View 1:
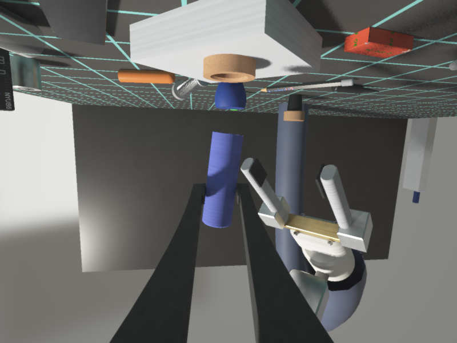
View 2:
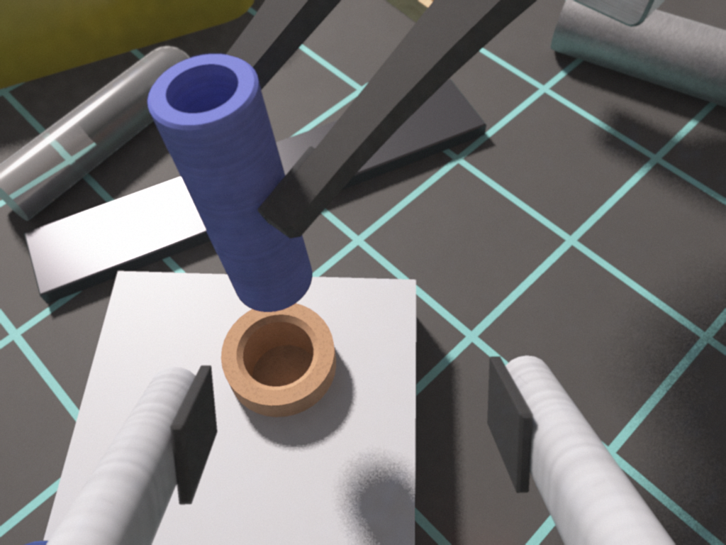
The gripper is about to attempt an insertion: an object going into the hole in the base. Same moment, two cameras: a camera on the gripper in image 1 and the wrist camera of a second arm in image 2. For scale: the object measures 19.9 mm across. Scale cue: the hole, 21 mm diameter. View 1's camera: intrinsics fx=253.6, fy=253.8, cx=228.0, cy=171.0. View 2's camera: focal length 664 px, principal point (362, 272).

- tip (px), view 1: (228, 133)
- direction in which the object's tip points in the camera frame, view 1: [0.13, -0.98, -0.16]
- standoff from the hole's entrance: 35.4 mm
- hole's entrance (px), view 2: (277, 351)
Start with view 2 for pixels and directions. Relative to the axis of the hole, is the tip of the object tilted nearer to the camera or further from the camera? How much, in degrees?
nearer, 4°
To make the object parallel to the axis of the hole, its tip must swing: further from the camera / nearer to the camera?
further
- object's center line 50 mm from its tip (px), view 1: (218, 207)
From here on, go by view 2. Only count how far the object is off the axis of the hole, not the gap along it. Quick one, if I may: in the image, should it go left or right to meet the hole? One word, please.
left
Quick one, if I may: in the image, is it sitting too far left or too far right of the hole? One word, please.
right
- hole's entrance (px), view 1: (229, 77)
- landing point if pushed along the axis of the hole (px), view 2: (289, 339)
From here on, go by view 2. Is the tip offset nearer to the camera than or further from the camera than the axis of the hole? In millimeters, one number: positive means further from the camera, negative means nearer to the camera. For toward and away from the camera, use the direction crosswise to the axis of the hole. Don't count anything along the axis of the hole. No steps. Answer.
2.5
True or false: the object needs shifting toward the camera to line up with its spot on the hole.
True
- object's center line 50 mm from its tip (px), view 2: (218, 130)
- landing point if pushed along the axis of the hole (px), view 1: (229, 76)
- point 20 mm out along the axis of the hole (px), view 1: (228, 109)
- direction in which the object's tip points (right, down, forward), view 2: [0.10, 0.57, 0.82]
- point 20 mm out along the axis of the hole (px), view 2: (267, 319)
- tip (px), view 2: (273, 278)
